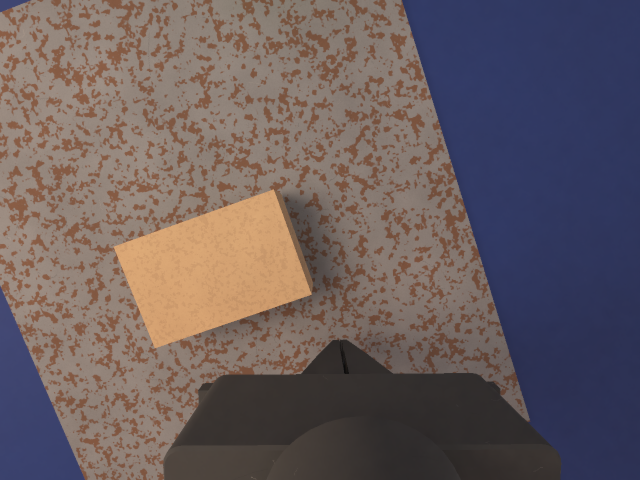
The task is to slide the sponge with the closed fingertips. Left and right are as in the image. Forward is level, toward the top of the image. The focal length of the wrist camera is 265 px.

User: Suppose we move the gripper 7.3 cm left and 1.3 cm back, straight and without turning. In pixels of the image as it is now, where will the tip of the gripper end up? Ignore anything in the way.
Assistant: (226, 365)

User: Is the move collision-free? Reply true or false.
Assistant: true

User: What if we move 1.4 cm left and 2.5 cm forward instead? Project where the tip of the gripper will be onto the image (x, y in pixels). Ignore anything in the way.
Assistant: (318, 307)
